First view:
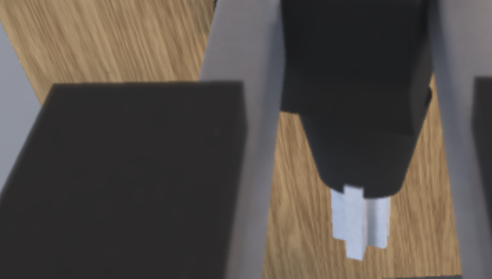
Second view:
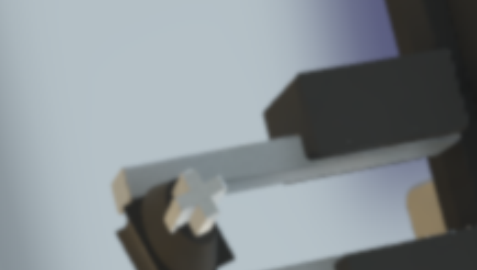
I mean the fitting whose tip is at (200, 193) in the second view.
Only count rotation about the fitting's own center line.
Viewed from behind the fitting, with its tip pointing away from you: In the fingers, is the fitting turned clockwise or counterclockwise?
Clockwise

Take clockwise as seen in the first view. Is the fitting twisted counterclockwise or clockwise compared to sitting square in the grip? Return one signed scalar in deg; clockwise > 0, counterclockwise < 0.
+15

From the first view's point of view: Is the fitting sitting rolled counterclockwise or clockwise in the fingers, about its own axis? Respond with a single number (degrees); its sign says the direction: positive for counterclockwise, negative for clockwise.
-15

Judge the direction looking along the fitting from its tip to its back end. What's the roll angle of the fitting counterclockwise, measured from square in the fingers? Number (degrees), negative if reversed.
+15
